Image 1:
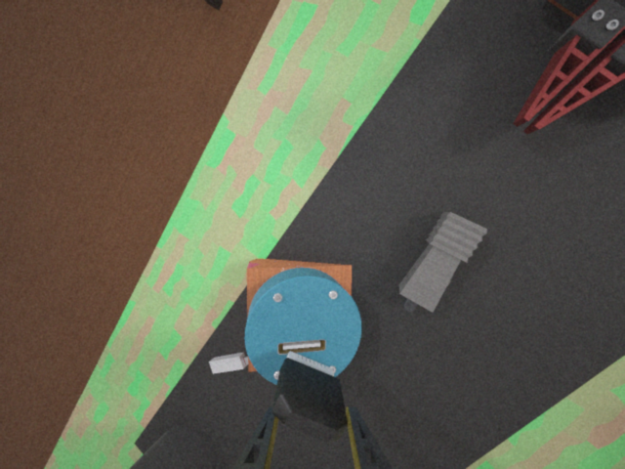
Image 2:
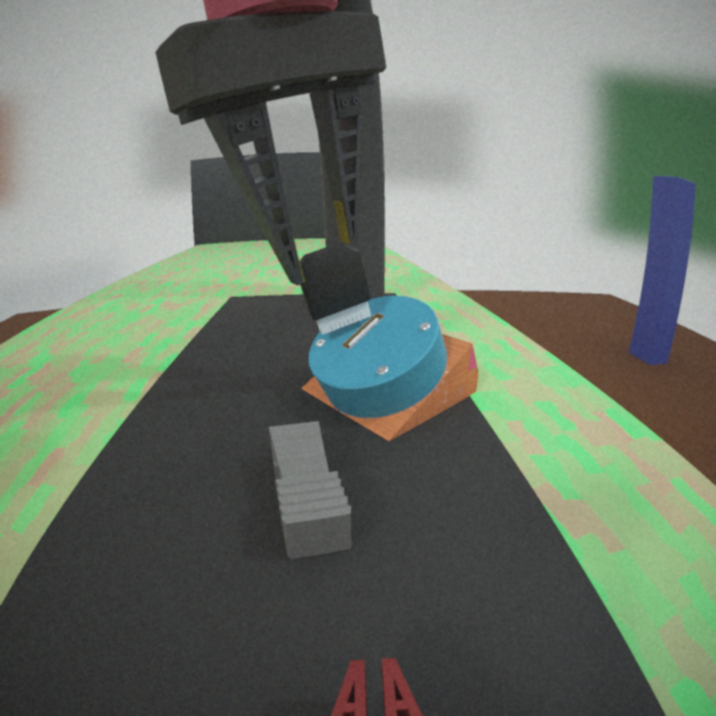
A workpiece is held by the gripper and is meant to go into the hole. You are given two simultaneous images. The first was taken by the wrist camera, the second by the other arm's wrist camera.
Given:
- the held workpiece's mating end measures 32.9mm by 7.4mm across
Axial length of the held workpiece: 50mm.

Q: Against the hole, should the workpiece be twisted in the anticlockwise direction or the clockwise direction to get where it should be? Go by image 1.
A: anticlockwise
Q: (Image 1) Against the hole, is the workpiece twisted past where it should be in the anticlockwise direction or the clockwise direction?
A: clockwise
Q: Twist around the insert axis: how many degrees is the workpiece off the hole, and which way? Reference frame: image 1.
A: 24°, clockwise
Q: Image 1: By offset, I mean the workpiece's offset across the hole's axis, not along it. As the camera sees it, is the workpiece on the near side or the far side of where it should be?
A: the far side
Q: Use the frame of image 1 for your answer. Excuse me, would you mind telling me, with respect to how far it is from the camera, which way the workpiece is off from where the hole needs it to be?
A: Too far from the camera
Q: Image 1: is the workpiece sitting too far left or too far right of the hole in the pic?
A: too far right
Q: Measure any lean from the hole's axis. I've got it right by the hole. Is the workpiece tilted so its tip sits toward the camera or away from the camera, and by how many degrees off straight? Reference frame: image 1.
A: Tip away from the camera, 2°
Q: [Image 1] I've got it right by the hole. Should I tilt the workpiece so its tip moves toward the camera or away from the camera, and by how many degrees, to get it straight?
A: Tip toward the camera, 2°
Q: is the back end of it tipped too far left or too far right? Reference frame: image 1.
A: left
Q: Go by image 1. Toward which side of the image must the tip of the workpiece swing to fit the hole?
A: Left
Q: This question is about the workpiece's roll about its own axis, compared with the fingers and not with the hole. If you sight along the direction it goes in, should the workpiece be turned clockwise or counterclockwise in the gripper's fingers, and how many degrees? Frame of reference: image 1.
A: Counterclockwise, 24 degrees
